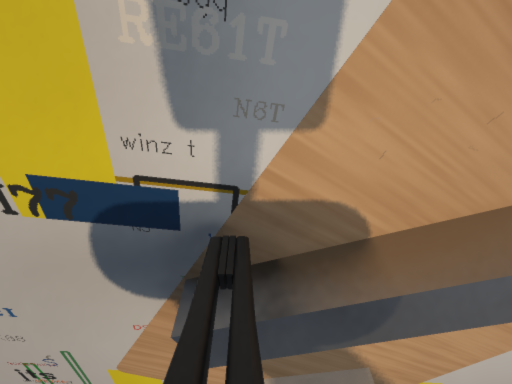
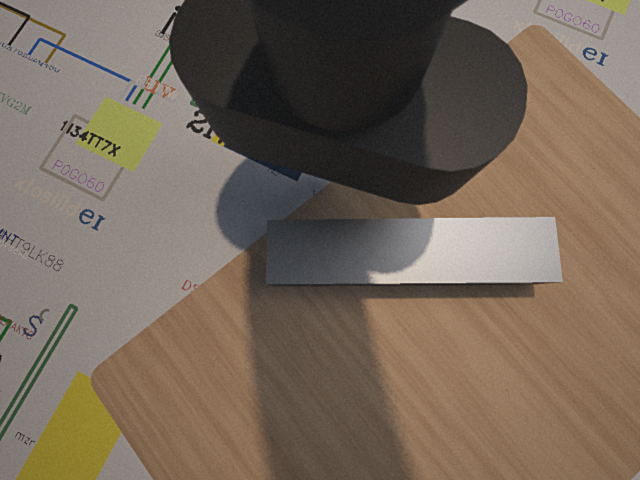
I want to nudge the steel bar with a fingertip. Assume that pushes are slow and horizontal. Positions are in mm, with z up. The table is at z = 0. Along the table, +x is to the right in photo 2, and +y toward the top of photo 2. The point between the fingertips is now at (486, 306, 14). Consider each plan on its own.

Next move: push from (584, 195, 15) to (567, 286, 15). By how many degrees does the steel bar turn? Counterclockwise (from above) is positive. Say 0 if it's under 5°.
33

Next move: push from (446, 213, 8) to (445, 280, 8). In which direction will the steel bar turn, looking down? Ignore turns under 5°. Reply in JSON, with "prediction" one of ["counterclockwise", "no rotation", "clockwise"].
{"prediction": "clockwise"}

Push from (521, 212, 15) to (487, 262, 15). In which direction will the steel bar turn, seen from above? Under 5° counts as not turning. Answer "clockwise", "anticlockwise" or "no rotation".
clockwise

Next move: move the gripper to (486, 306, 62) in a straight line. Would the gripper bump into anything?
No

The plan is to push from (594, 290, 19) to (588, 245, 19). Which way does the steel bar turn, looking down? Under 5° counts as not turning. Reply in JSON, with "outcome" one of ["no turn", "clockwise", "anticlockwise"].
{"outcome": "clockwise"}

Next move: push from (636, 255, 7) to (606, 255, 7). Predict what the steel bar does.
It slides along with almost no turn.

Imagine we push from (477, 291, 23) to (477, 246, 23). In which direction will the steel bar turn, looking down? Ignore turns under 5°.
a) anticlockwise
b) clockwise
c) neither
a

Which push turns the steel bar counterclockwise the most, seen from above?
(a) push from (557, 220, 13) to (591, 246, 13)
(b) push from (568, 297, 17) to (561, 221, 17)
(a)

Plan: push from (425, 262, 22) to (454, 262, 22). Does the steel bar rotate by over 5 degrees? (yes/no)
no

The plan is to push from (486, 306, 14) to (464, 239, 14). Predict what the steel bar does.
It slides, and turns counterclockwise by about 20° (seen from above).

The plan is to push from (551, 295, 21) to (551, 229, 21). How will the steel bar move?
It slides, and turns clockwise by about 30° (seen from above).

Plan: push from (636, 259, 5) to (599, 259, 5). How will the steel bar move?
It slides along with almost no turn.
